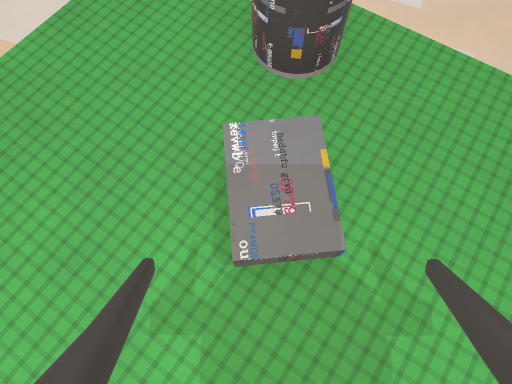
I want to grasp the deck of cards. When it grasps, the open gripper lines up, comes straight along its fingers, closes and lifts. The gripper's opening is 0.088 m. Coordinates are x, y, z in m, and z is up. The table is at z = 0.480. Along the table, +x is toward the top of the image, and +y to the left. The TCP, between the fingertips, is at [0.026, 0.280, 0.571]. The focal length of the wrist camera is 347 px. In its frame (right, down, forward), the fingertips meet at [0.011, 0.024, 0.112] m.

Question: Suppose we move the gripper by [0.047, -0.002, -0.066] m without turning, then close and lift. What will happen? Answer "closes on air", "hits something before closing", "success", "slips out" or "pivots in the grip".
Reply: closes on air

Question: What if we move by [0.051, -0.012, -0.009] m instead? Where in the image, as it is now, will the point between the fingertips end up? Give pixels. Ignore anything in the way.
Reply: [313, 142]

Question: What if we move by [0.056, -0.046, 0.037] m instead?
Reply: [454, 43]

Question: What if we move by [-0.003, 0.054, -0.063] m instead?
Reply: [169, 296]

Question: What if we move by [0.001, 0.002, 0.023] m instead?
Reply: [289, 246]
